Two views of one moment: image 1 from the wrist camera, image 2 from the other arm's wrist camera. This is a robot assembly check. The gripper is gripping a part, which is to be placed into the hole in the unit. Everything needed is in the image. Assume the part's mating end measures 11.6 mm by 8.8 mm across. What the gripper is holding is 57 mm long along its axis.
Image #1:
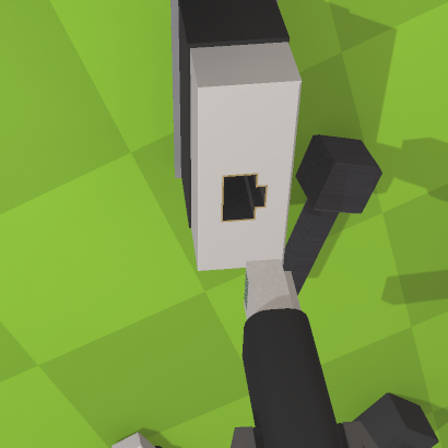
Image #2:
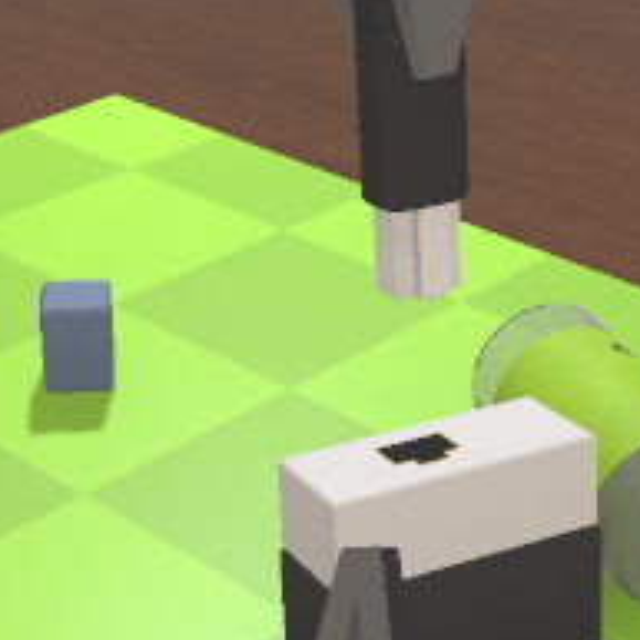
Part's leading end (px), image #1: (261, 281)
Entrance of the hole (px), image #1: (239, 198)
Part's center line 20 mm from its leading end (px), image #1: (278, 357)
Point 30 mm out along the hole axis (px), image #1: (260, 293)
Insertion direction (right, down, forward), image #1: [-0.07, -0.72, 0.69]
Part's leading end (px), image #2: (418, 288)
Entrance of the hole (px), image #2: (417, 448)
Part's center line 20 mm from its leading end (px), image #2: (414, 167)
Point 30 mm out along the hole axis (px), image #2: (411, 275)
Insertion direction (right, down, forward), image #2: [0.06, 0.93, 0.35]
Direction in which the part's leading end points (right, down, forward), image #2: [0.06, 0.93, 0.35]
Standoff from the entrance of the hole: 27.8 mm
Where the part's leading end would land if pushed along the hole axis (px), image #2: (424, 448)
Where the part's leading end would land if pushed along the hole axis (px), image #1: (241, 194)
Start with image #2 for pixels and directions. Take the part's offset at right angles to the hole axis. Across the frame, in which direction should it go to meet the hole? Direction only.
left
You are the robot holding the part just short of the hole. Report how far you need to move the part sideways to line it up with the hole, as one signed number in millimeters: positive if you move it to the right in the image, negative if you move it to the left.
-1.1 mm
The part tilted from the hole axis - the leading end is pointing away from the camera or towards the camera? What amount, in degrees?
0 degrees
